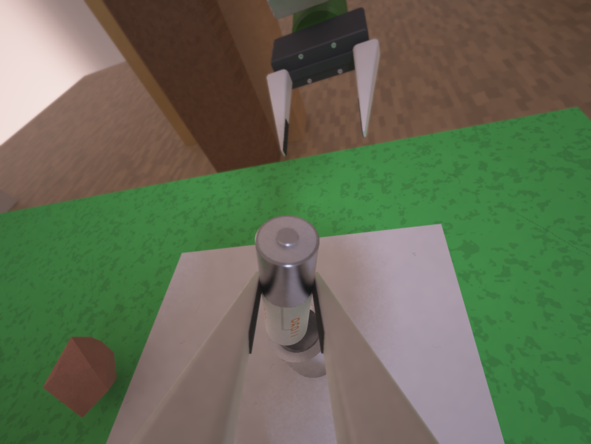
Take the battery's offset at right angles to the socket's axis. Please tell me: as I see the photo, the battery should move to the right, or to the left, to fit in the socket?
To the right
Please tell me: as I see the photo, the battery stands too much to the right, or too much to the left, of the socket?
Too much to the left
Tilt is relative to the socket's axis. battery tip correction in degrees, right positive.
19.0
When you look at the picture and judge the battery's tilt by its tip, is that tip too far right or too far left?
The tip is too far left.
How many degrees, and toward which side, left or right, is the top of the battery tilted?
19.0 degrees, right
